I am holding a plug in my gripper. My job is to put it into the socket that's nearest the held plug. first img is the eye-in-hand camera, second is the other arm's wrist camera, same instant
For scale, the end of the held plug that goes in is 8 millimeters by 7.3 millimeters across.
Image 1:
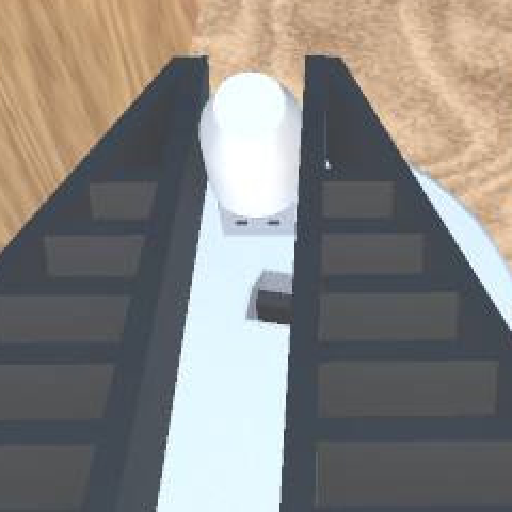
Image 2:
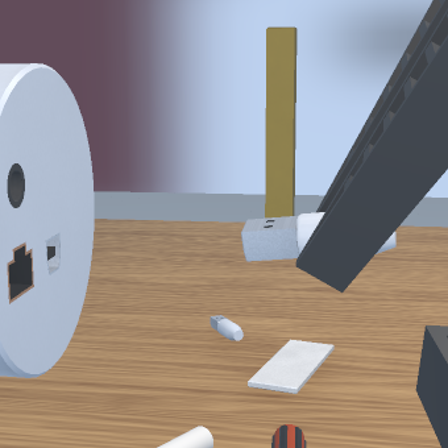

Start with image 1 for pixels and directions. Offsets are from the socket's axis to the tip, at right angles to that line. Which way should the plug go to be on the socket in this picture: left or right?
right

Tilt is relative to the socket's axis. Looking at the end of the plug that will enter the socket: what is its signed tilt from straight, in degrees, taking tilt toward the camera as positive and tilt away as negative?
-7°

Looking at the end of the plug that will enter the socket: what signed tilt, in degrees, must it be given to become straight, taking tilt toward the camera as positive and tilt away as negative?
7°

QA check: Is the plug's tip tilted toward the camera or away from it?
The tip is tilted 7° away from the camera.

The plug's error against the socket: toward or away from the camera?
Toward

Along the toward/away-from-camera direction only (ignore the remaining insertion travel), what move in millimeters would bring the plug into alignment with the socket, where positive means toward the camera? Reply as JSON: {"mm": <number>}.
{"mm": -4.6}

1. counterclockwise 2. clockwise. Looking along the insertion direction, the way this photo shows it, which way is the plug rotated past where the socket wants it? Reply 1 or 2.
1

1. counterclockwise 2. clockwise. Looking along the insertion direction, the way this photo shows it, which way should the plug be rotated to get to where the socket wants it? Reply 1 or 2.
2
